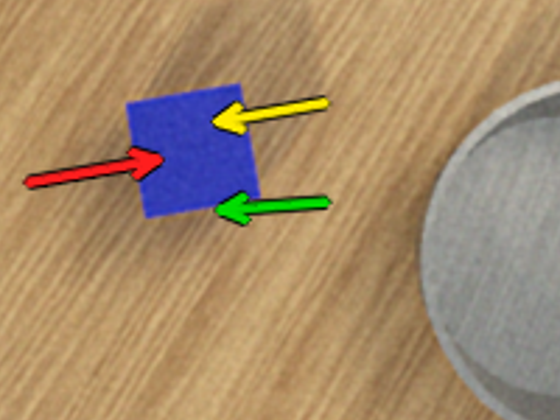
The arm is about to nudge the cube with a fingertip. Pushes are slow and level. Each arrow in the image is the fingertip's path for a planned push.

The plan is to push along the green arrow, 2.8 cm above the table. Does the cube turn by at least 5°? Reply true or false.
true
